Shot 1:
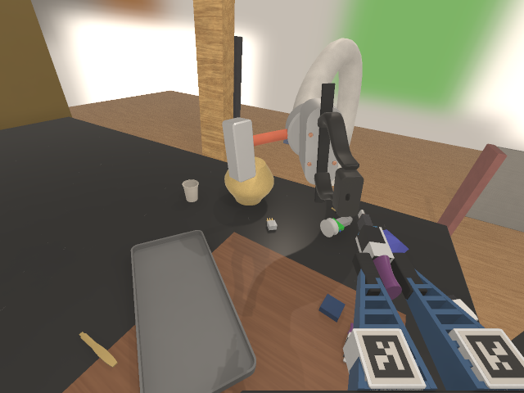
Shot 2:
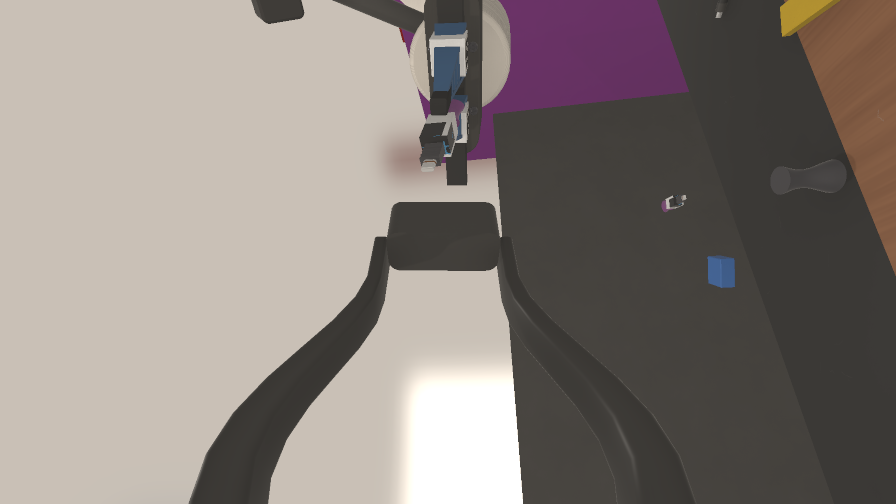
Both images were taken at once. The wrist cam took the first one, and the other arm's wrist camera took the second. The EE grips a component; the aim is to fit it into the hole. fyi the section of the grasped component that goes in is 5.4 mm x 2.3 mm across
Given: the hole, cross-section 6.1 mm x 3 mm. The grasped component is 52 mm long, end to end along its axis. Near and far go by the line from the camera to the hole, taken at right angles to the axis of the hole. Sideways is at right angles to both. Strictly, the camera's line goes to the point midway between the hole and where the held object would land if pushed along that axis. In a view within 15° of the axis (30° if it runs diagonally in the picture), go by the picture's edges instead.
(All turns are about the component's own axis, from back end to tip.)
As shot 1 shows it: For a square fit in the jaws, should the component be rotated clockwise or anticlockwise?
Anticlockwise
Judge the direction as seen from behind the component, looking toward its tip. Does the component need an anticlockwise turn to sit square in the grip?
Yes
